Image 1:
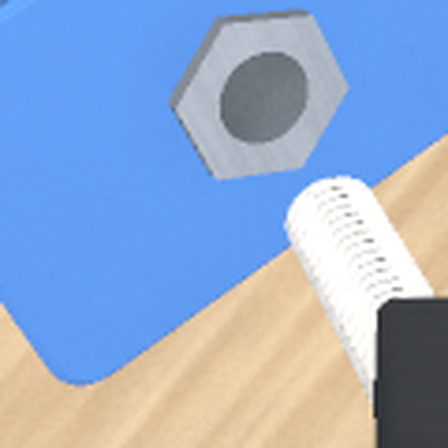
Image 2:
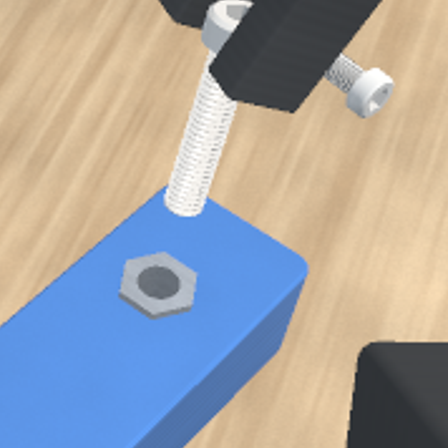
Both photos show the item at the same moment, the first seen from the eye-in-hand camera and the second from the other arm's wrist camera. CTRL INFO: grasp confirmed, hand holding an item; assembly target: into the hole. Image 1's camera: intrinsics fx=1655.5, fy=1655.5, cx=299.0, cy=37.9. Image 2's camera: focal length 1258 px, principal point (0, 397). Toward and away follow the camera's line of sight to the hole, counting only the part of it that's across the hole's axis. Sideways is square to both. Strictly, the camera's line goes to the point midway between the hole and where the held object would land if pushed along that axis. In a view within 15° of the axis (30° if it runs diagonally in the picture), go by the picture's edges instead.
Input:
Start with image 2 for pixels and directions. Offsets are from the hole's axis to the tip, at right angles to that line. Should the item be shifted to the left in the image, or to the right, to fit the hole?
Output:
It should be shifted to the left.

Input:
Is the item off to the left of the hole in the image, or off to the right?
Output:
It's off to the right.

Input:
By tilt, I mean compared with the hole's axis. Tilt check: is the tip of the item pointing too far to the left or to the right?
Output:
left

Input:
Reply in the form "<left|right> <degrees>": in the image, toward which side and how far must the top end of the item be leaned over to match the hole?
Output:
left 4

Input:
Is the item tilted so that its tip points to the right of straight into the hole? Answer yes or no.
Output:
no

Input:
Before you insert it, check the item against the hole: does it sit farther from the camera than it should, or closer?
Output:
Farther

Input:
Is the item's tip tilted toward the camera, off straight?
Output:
Yes.

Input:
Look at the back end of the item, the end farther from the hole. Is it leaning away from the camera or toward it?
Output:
Away
